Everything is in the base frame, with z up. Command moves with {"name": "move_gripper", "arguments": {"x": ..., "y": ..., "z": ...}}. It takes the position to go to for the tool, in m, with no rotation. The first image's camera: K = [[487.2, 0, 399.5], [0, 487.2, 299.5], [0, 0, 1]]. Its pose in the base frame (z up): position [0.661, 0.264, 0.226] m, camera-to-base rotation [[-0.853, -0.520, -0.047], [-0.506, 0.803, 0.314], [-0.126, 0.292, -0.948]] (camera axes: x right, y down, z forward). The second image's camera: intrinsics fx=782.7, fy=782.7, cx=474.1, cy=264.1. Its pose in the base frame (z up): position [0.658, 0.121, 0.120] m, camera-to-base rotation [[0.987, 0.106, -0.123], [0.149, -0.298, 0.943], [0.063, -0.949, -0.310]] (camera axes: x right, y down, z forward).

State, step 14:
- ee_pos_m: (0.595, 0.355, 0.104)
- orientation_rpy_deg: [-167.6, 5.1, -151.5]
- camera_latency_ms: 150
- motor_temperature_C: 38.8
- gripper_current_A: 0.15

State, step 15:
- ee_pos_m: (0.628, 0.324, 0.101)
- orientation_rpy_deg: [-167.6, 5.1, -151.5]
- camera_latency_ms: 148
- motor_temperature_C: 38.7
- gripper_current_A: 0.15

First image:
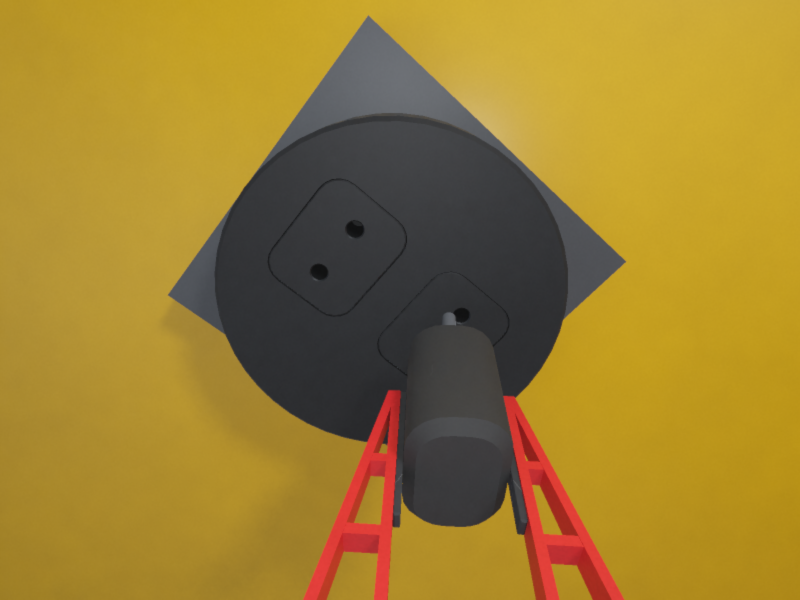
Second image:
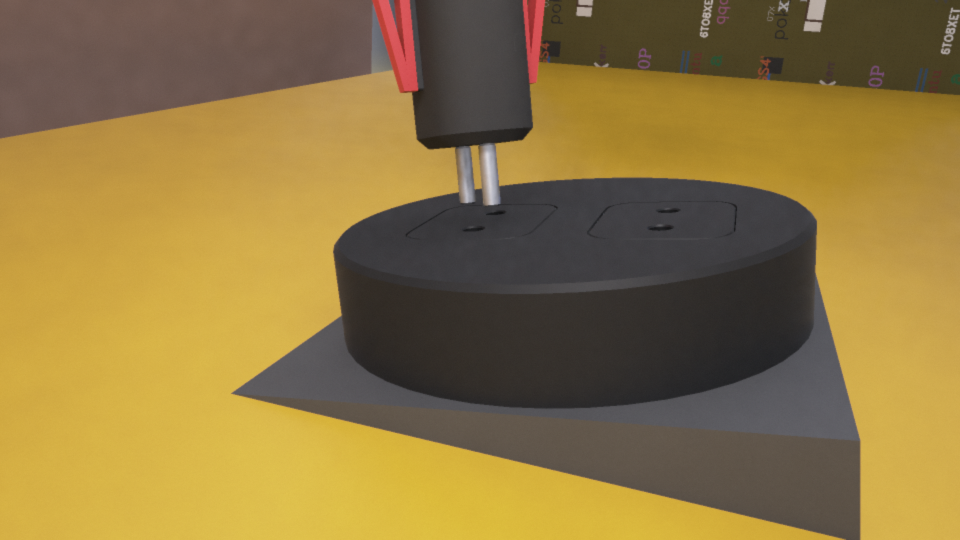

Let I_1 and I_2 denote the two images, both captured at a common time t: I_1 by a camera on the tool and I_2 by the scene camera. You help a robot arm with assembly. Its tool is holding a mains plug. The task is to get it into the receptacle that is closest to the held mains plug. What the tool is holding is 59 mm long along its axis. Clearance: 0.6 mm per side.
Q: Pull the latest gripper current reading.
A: 0.15 A
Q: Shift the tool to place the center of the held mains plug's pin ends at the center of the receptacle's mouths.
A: {"name": "move_gripper", "arguments": {"x": 0.630, "y": 0.324, "z": 0.097}}
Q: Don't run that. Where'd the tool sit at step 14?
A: (0.595, 0.355, 0.104)
